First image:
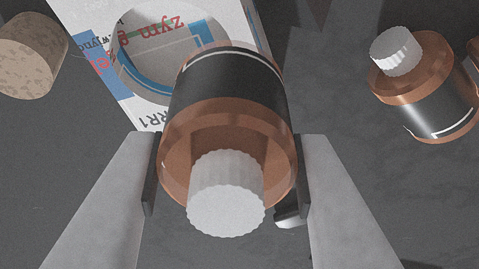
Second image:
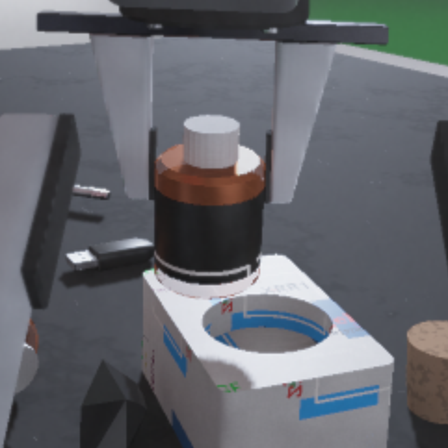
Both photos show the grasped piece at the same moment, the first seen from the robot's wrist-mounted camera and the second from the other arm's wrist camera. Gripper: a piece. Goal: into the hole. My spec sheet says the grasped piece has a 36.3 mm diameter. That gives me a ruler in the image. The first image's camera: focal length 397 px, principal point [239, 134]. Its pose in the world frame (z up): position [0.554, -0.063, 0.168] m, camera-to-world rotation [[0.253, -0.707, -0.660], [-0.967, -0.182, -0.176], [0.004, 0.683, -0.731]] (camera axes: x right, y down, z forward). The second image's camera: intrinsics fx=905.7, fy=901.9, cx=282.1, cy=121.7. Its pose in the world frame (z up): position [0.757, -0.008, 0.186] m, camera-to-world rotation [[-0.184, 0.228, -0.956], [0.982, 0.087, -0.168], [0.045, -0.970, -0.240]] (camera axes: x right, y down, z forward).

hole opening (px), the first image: [172, 59]
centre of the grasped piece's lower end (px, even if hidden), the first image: [229, 87]
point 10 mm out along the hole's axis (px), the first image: [169, 74]
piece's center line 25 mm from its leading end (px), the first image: [228, 131]
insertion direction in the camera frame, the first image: [0.00, -0.68, 0.73]
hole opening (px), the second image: [267, 321]
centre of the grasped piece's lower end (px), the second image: [207, 275]
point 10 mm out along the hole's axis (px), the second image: [268, 295]
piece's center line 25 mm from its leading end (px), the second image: [209, 209]
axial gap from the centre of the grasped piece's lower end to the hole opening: 17 mm
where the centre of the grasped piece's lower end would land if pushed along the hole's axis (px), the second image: [206, 320]
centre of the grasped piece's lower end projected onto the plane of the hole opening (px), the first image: [230, 59]
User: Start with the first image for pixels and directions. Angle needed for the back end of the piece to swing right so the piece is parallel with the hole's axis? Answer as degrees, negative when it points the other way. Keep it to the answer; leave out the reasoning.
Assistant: 1.0
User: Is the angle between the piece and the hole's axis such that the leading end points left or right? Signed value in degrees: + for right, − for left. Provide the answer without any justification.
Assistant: 1.0
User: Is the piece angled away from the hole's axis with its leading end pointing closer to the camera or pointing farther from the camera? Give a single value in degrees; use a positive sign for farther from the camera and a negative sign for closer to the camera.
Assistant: 5.2
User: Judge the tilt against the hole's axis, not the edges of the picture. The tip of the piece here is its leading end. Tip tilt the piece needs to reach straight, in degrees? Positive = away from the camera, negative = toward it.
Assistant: -5.2°
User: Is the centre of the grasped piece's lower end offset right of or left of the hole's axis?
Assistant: right
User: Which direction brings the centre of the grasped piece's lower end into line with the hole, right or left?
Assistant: left
